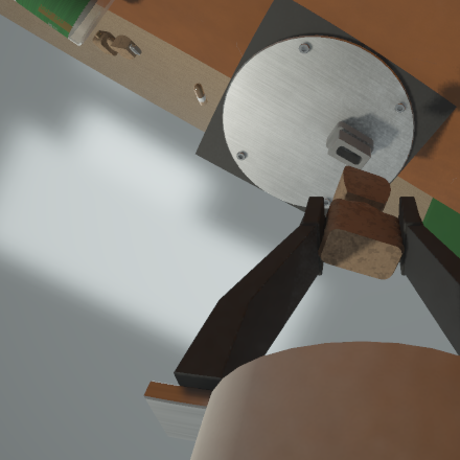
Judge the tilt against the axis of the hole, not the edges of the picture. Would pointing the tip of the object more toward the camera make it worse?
No
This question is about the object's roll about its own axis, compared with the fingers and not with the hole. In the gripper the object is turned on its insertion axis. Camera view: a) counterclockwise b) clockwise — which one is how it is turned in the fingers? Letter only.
b
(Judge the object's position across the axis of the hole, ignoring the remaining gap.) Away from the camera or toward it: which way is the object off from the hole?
toward
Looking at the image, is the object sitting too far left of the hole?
No
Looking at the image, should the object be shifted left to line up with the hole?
Yes
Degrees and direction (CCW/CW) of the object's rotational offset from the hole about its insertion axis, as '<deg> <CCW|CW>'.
14 CCW
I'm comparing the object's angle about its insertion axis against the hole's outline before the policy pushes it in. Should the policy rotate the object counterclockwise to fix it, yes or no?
No.
